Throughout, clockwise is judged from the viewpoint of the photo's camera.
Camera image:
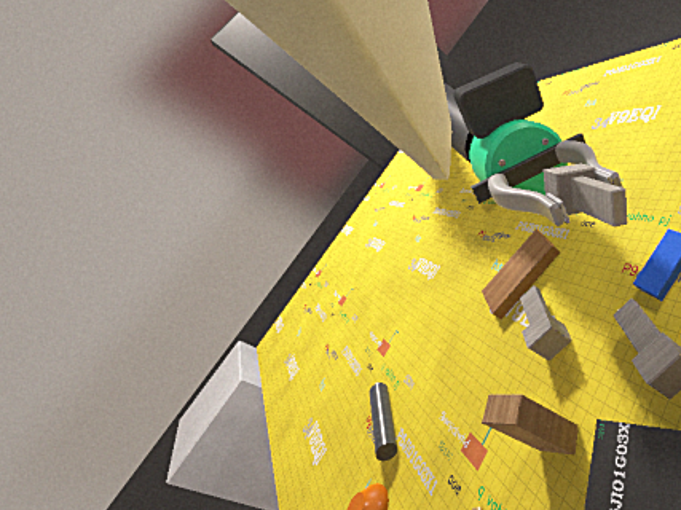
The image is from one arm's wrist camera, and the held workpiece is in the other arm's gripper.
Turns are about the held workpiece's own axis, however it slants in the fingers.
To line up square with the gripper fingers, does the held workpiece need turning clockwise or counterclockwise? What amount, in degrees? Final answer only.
Counterclockwise, 18°
